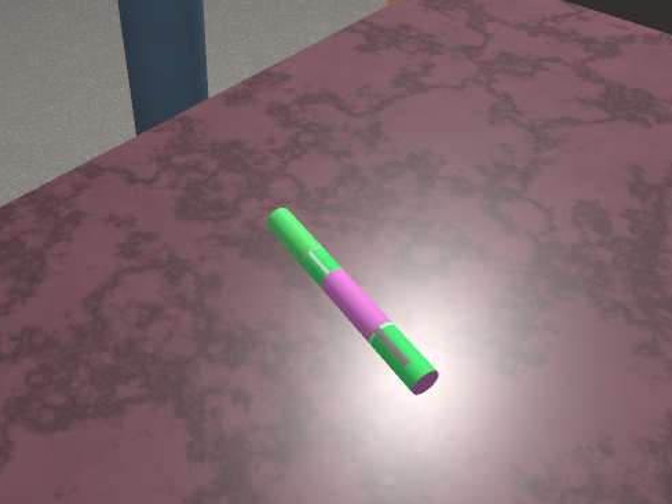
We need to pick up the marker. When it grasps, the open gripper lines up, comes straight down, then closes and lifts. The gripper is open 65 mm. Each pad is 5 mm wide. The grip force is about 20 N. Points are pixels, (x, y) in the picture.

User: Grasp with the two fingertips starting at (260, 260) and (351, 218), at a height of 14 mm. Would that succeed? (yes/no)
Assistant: no
